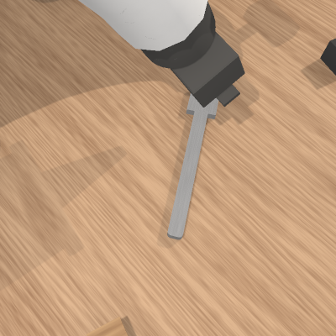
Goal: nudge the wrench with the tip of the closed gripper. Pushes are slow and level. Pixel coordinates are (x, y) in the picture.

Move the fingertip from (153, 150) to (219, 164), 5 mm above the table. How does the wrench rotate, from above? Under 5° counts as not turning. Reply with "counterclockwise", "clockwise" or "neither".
counterclockwise
